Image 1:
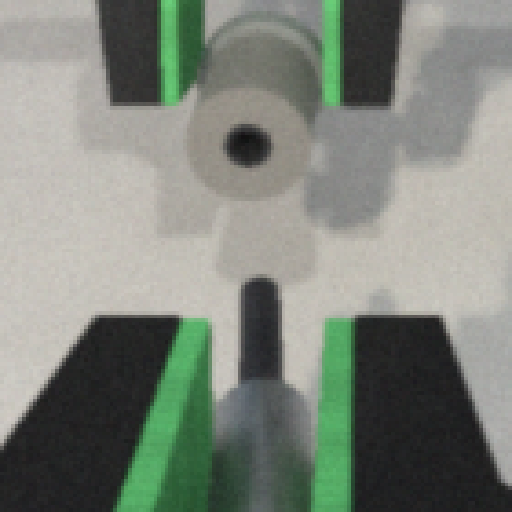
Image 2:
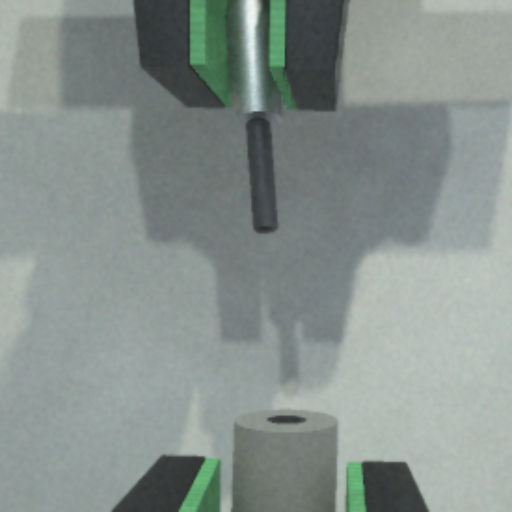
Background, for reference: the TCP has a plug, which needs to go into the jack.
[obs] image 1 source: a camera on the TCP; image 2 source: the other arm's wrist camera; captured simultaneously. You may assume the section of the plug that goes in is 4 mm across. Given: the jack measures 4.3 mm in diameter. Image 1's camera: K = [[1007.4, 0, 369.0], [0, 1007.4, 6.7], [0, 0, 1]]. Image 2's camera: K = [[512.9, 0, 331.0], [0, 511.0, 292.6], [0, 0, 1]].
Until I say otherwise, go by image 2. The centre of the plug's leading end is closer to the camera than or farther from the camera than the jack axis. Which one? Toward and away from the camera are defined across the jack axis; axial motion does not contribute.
farther
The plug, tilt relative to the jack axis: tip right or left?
right
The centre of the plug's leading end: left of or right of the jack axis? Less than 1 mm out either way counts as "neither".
left
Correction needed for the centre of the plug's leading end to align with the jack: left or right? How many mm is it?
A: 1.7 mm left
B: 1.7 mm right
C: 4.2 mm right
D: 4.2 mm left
C
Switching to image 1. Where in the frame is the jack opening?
(247, 145)
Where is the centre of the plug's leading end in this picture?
(260, 290)
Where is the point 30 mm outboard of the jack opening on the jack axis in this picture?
(215, 284)
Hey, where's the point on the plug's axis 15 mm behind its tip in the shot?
(261, 393)
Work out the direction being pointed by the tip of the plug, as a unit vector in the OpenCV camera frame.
[-0.11, -0.33, 0.94]
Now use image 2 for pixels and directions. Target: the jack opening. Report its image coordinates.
(286, 419)
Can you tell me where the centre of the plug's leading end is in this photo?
(265, 232)
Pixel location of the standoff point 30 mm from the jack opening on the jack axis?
(292, 228)
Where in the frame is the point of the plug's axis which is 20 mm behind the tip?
(257, 108)
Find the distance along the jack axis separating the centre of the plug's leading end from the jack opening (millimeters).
29.5
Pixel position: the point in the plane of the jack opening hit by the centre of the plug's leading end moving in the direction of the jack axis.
(260, 417)
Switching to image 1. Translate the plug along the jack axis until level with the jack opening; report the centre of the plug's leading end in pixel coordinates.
(282, 152)
